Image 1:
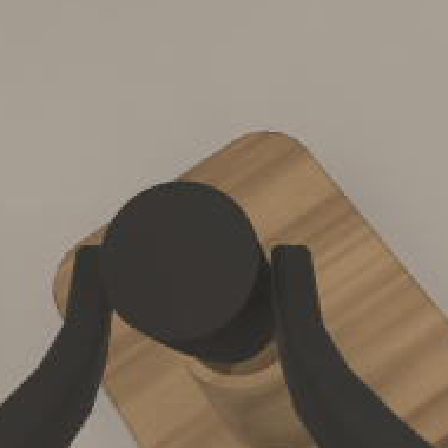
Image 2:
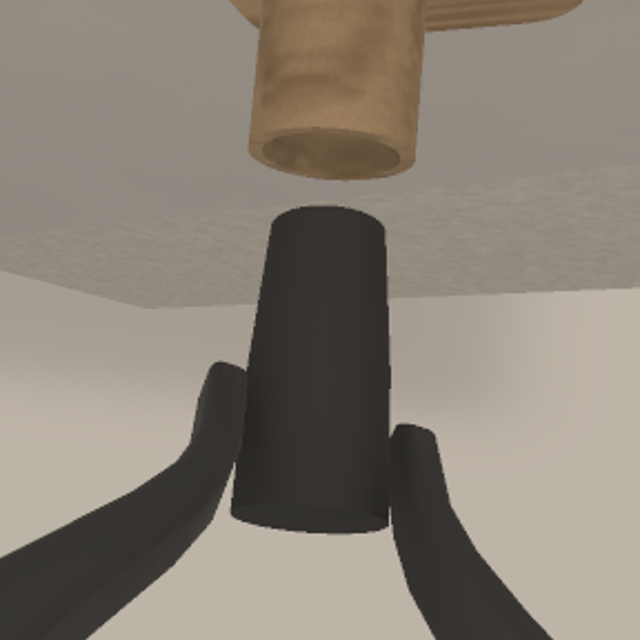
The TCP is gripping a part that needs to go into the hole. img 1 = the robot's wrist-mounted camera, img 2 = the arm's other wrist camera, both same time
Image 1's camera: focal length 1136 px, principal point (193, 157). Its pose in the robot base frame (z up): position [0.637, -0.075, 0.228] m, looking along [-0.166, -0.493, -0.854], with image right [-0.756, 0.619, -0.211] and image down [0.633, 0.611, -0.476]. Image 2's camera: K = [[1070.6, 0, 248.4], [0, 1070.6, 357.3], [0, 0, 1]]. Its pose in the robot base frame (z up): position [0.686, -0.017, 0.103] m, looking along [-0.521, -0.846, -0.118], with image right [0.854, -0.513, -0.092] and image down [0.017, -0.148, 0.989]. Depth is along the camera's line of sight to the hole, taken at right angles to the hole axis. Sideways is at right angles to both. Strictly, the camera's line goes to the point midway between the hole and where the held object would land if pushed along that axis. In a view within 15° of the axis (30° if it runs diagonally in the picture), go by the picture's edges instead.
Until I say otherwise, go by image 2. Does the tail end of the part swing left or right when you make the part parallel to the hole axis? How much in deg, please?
Left, 1°
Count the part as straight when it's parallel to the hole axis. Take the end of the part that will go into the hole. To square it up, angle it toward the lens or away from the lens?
Toward the lens
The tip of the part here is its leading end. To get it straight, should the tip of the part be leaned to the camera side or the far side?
Lean it 12° to the camera side.
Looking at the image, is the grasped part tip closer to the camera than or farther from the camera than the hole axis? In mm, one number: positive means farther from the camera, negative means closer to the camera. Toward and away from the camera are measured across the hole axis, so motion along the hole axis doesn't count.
-3.5
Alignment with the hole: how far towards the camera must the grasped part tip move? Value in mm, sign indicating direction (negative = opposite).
-3.5
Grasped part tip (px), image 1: (228, 313)
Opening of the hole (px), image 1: (240, 318)
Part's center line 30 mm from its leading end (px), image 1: (191, 273)
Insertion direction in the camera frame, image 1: [0.21, 0.48, 0.85]
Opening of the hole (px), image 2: (331, 155)
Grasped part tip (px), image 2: (327, 231)
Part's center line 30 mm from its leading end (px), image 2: (313, 449)
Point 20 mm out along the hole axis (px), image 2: (318, 297)
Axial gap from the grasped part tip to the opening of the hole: 11.6 mm
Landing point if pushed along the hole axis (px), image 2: (335, 148)
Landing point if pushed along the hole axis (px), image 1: (241, 339)
